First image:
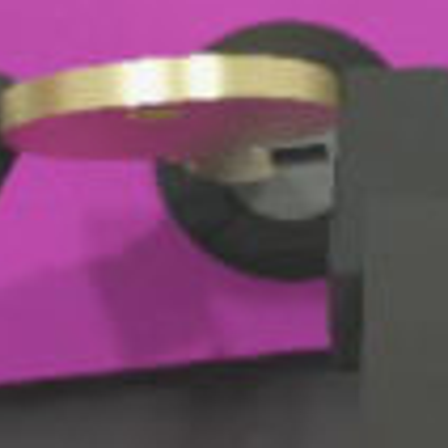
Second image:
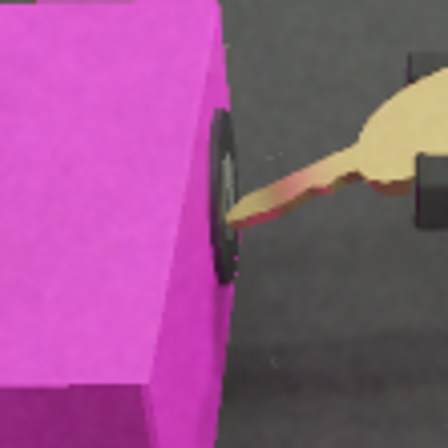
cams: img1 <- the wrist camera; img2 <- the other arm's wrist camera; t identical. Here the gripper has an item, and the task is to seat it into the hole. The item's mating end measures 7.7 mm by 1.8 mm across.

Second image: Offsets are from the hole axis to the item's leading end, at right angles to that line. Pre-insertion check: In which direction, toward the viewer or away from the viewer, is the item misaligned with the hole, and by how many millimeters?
Toward the viewer, 3.9 mm

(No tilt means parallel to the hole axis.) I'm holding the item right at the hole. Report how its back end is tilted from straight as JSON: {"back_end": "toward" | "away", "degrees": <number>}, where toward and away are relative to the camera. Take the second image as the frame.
{"back_end": "toward", "degrees": 16.0}

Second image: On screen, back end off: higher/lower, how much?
Higher, 22.6°

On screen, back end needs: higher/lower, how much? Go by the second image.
Lower, 22.6°

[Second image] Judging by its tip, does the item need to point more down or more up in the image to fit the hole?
up

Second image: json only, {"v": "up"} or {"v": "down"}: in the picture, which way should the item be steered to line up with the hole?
{"v": "up"}

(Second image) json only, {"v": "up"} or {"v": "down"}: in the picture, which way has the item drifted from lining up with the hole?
{"v": "down"}
